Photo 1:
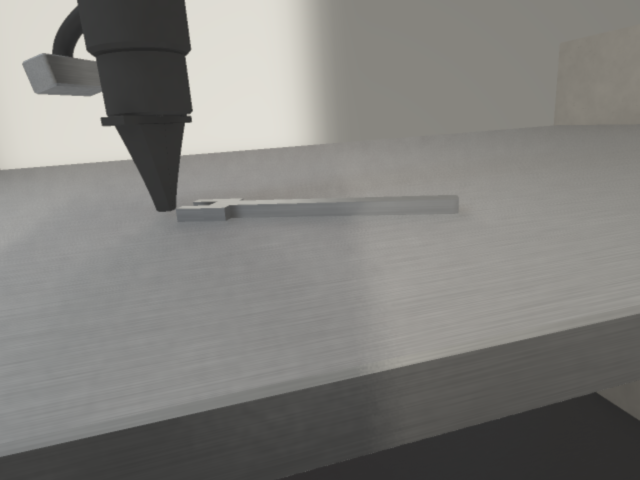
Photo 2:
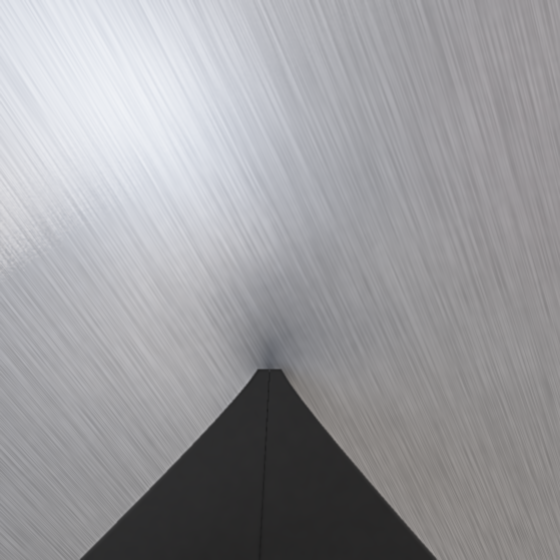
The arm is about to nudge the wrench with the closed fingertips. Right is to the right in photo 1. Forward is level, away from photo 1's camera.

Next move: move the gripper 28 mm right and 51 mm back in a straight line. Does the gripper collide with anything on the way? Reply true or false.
true
